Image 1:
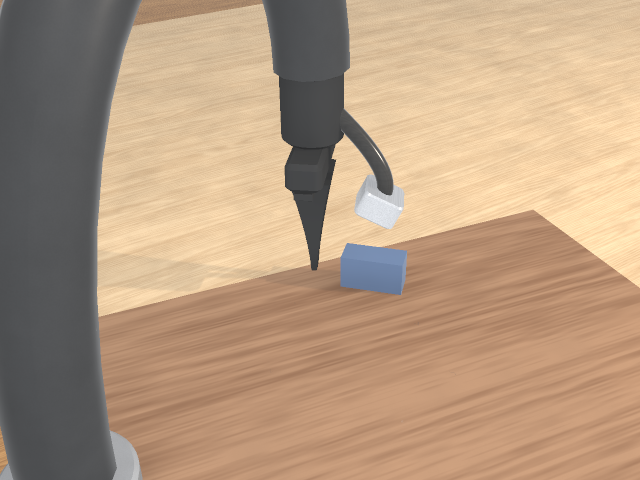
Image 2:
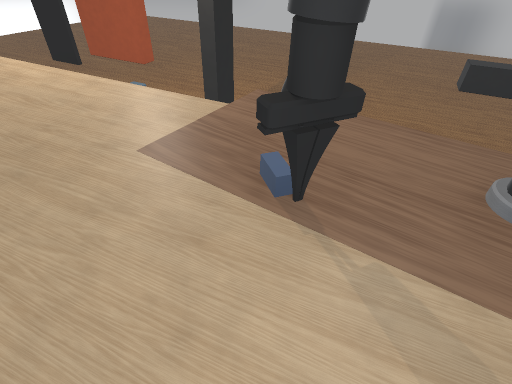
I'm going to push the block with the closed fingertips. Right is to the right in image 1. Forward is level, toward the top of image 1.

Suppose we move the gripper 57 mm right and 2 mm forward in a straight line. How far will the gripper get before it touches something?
About 22 mm
